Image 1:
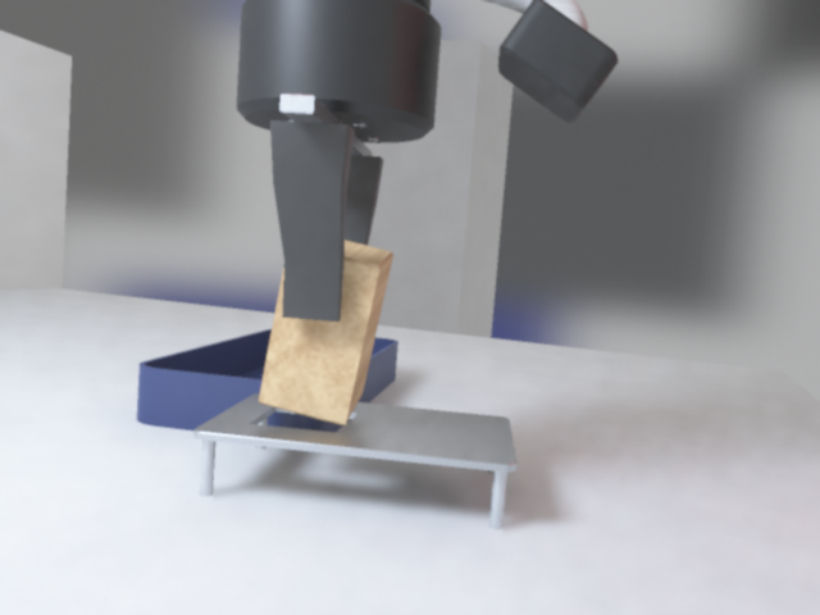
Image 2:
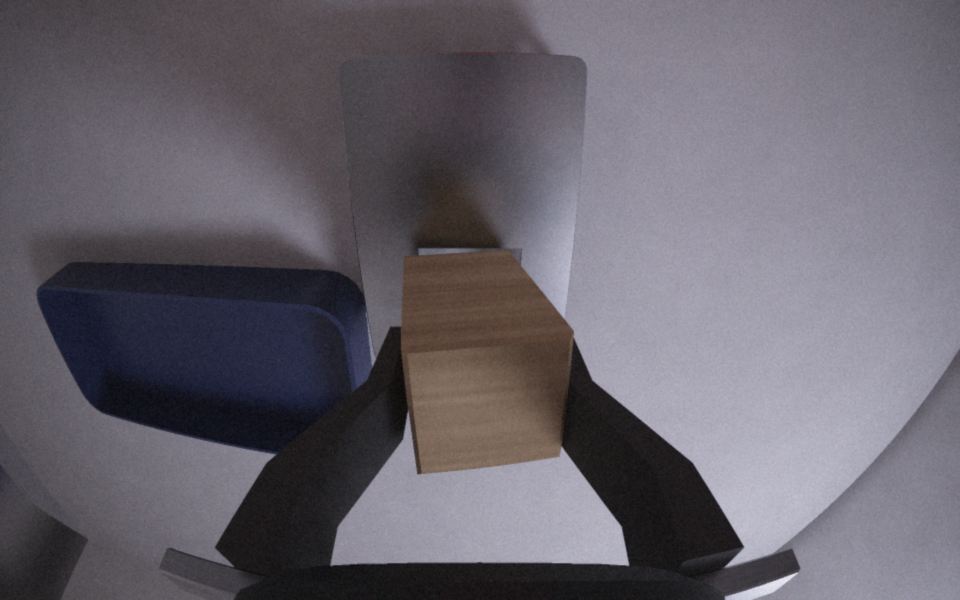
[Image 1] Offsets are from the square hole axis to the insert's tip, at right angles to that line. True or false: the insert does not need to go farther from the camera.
True

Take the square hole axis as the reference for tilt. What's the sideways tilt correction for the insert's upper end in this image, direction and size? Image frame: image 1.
Left, 7°

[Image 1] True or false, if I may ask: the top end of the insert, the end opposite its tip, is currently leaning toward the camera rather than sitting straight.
True

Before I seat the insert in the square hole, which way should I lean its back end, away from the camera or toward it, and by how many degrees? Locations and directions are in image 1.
Away from the camera, by 11 degrees.

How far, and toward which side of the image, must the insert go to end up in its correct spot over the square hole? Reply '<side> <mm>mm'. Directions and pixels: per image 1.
left 2.1mm
